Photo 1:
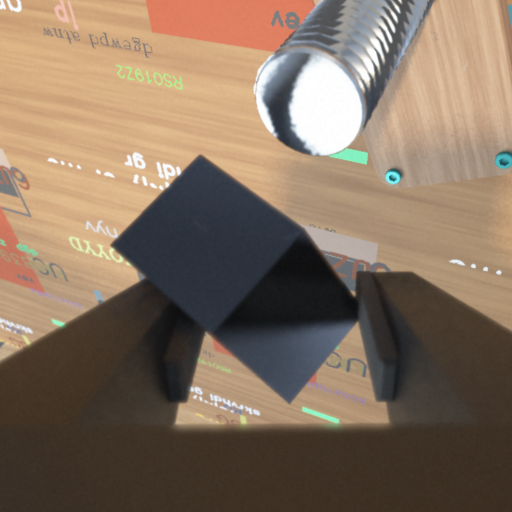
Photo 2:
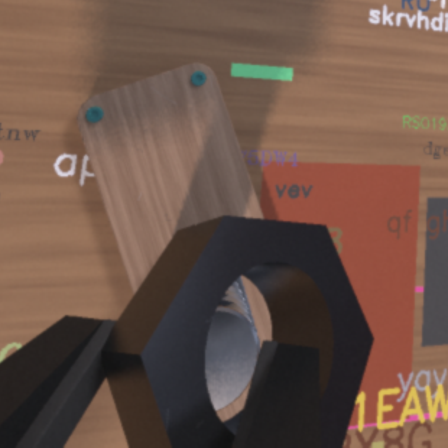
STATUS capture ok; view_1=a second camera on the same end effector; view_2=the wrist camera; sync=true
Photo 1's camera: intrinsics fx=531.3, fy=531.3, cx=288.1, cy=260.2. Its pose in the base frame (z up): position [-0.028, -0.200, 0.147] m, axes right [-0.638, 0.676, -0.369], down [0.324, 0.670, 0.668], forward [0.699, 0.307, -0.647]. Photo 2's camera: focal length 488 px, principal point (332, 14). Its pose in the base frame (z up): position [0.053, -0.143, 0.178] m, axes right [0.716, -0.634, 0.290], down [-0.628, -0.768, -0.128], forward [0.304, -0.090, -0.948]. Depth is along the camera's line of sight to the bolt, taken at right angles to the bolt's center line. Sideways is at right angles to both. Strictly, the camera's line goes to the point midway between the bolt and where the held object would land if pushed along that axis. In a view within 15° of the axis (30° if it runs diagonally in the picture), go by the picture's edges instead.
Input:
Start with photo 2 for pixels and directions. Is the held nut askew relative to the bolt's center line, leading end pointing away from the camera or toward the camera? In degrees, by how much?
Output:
away, 17 degrees
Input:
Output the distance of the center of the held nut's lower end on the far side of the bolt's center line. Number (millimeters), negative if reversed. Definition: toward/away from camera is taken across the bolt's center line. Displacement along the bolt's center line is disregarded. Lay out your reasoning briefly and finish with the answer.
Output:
Photo 2: leading end at (217, 342), bolt at (210, 361)
Photo 1: leading end at (271, 240), bolt at (307, 107)
Let g be the gap along the axis, d the offset away from photo 2's camera, and s the offset to the right in photo 2
s ≈ 1.5 mm
In photo 2 it looks -2.2 mm out along the axis: 0.46 g + 0.89 d - 0.01 s = -2.2
In photo 1 it looks 19.2 mm out along the axis: 0.57 g - 0.59 d + 0.56 s = 19.2
Solving: g = 19.3 mm, d = -12.4 mm
Answer: -12.4
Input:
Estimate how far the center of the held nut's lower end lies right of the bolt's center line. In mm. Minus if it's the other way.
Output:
1.5
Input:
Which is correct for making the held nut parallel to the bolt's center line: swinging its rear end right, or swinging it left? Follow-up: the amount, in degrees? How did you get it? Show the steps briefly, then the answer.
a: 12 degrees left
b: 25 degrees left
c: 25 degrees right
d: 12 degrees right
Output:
Leading end at (217, 342)
10 mm back along its center line: (249, 344)
If it were straight, that would be at (222, 378)
The difference has a component of 31.6 px right
At about 7.35 px/mm, that's 31.6 / 7.35 = 4.3 mm
Its rear end leans asin(4.3 / 10) = 25° that way, so its leading end points left
Answer: b
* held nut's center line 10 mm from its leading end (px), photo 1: (227, 287)
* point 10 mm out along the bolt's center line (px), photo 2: (213, 392)
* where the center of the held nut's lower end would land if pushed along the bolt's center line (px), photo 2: (210, 293)
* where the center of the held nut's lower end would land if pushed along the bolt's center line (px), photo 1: (312, 171)
